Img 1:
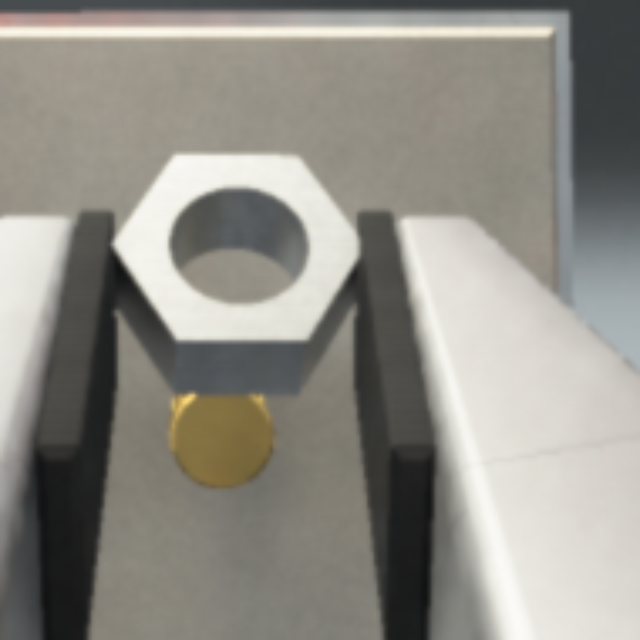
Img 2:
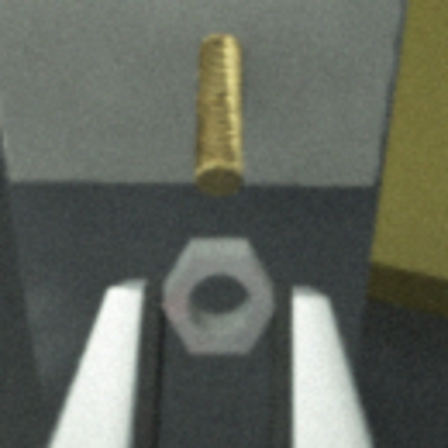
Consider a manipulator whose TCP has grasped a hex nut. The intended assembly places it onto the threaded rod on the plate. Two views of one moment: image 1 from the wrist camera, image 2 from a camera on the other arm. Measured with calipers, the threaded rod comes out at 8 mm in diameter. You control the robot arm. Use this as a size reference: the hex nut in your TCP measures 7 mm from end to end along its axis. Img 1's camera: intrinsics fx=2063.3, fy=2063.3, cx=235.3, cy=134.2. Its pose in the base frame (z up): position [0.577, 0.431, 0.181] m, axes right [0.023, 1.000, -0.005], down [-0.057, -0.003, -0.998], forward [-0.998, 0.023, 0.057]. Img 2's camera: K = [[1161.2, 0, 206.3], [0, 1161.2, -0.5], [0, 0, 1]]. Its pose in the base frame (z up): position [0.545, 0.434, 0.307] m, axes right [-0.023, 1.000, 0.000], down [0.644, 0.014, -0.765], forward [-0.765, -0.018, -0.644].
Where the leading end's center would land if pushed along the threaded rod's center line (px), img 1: (225, 296)
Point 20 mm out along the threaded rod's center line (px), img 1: (227, 464)
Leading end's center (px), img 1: (233, 305)
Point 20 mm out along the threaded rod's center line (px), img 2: (216, 287)
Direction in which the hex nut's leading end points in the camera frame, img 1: [-0.05, 0.59, 0.81]
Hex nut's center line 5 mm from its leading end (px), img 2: (219, 299)
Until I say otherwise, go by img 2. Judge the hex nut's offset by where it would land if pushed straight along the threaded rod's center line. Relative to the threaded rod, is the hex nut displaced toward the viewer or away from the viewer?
Toward the viewer
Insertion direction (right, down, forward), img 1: [-0.02, 0.06, 1.00]
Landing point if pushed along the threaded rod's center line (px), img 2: (221, 135)
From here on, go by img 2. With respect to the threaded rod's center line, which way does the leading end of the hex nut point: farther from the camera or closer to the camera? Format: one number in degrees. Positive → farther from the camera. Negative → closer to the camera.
33
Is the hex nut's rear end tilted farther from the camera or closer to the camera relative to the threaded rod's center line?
Closer
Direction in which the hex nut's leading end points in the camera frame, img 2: [-0.01, -0.12, 0.99]
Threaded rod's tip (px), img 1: (222, 437)
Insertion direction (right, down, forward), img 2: [0.02, -0.64, 0.76]
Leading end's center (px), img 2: (218, 285)
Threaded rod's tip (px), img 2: (218, 181)
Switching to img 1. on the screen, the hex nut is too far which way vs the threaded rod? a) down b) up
b
